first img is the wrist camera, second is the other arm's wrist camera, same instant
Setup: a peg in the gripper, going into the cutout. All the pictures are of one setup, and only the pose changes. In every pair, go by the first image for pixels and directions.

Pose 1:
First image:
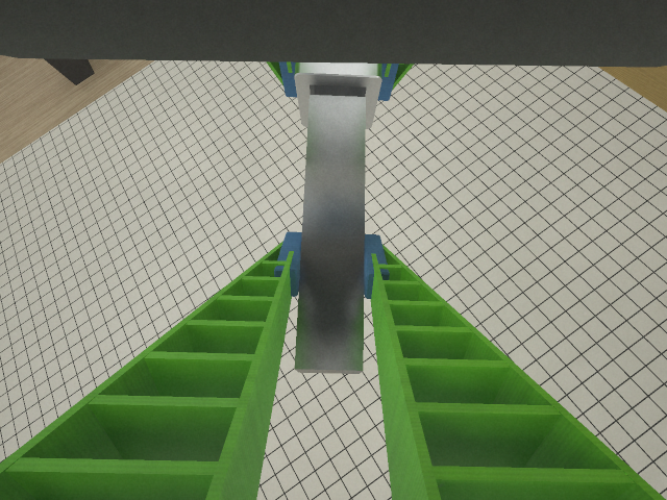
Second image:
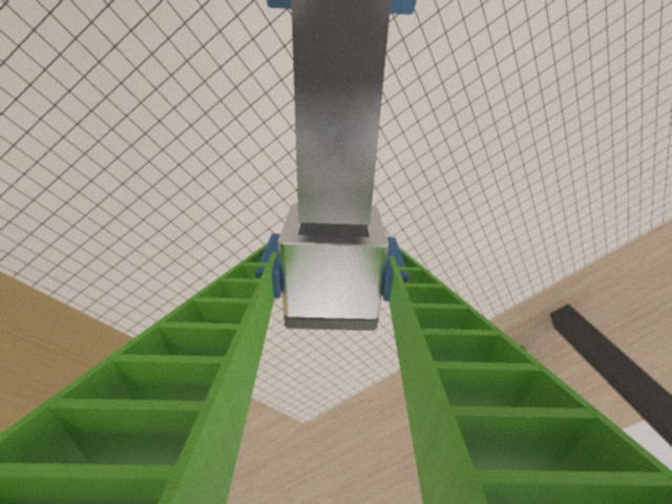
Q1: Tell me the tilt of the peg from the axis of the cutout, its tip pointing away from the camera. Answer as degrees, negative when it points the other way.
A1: 0
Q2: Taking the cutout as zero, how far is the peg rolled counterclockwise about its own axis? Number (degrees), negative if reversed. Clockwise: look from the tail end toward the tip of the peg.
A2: 0
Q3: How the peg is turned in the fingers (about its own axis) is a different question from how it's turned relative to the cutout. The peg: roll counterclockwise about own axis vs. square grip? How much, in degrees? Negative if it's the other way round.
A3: 0
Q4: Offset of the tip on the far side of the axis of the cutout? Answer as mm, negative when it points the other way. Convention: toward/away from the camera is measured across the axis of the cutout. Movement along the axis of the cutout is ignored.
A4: 0
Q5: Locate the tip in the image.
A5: (337,111)

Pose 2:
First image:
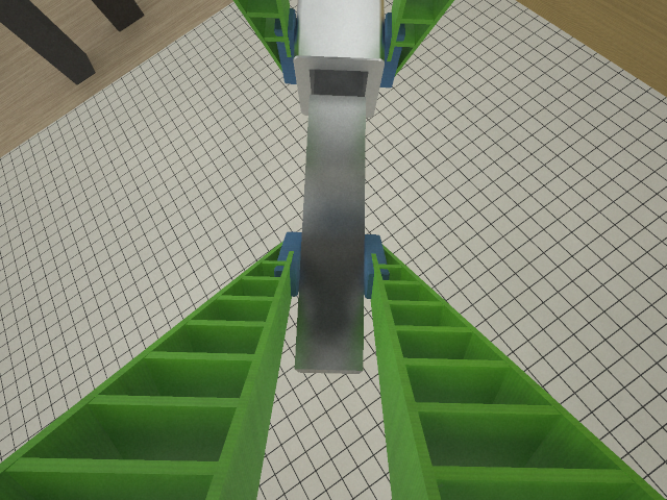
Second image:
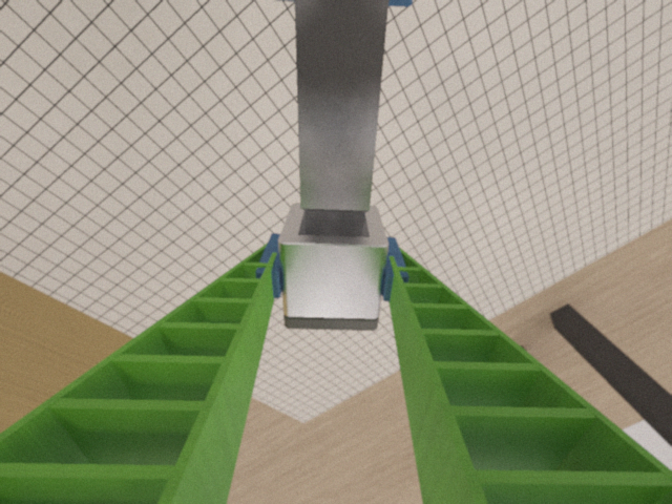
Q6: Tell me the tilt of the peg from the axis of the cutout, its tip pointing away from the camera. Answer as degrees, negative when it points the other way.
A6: 0
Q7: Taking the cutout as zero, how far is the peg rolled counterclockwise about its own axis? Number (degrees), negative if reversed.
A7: 0
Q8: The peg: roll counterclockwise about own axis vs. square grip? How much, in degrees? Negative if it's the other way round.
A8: 0
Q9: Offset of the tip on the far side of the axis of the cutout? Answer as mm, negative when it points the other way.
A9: 5
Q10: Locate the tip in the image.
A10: (337,111)

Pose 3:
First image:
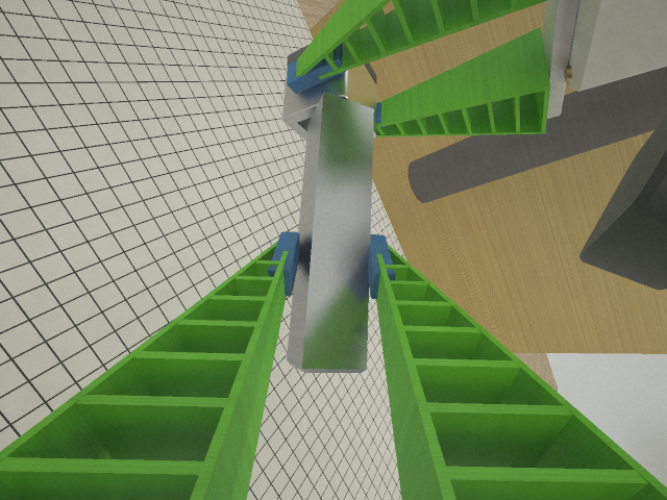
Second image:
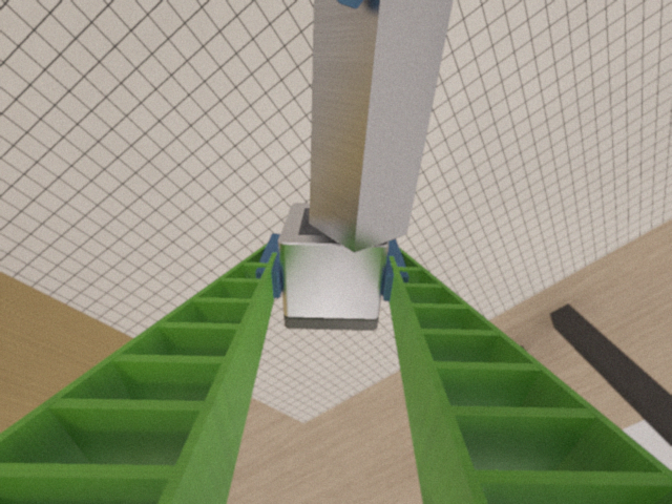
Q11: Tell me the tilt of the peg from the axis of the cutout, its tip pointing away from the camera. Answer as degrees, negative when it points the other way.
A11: 1
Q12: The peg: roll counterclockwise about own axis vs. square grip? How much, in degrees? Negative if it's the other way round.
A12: -20
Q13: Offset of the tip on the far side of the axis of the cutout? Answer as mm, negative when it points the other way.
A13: -11
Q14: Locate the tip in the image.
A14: (339,114)

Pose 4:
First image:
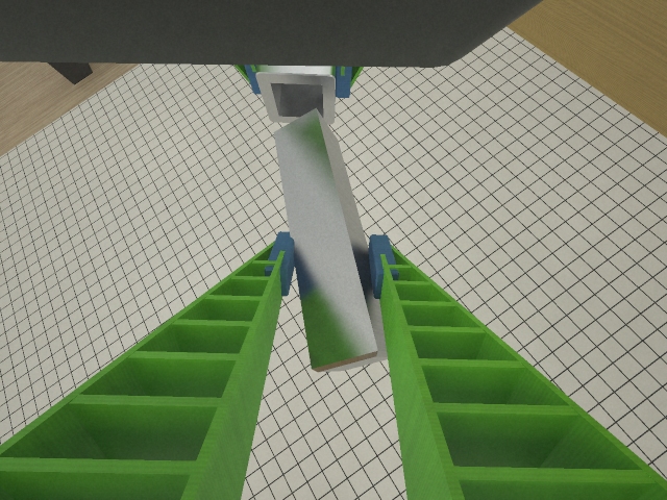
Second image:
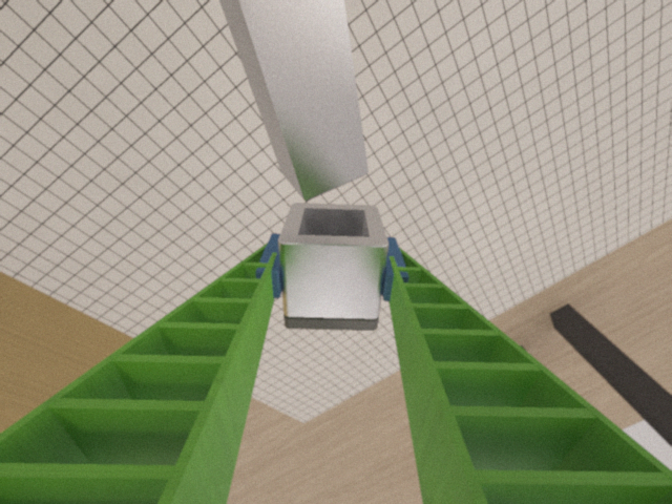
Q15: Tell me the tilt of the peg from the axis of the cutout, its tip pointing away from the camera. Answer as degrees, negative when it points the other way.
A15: 16
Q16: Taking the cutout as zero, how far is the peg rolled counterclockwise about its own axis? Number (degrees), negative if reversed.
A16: 26
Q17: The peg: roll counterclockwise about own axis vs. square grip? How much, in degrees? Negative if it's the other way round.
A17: 27
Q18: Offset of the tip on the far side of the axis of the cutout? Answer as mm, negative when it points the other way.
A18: 3
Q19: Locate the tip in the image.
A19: (306,134)

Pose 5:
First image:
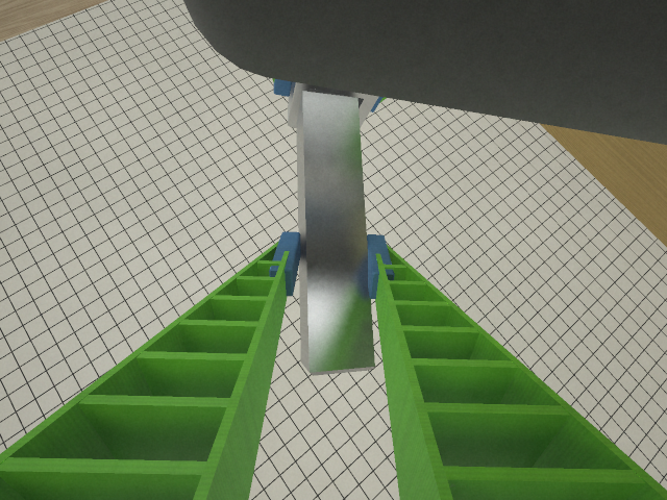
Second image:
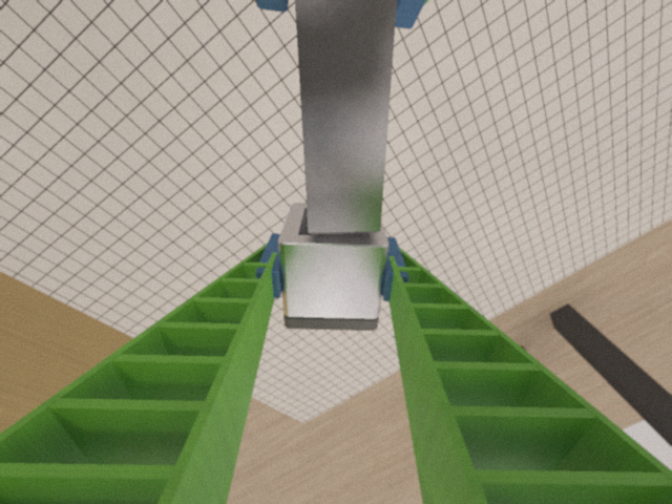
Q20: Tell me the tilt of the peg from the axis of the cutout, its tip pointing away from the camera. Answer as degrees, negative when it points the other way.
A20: -1
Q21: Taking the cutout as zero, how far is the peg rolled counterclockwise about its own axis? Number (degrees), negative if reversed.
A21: 2
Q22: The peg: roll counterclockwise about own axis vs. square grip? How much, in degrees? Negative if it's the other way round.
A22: -12
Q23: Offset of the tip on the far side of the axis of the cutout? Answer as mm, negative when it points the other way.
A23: -2
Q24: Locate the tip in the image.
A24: (325,109)

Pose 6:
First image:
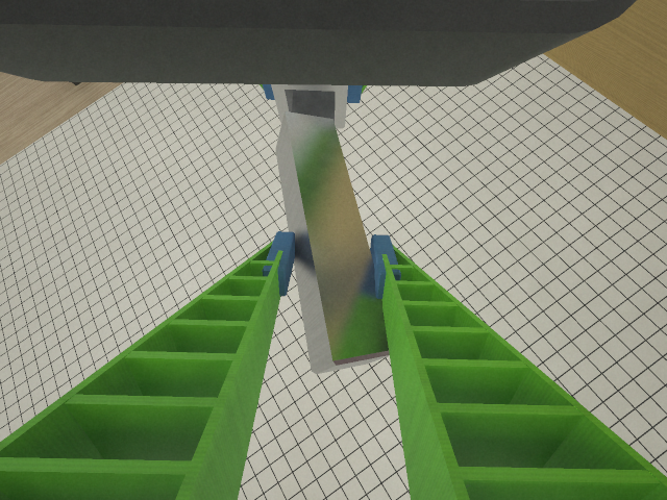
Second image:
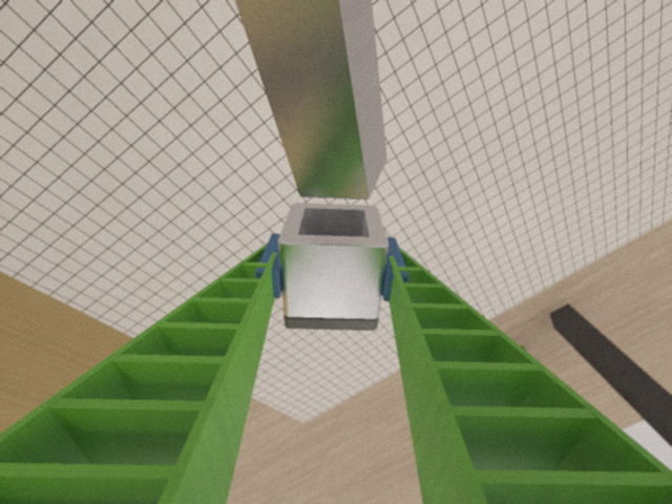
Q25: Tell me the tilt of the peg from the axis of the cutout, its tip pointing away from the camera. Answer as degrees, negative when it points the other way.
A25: 14
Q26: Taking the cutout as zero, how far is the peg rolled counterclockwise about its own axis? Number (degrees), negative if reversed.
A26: -21
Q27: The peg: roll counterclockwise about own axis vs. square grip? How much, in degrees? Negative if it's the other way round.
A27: -19
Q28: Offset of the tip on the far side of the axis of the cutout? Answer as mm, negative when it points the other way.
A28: -1
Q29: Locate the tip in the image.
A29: (302,132)
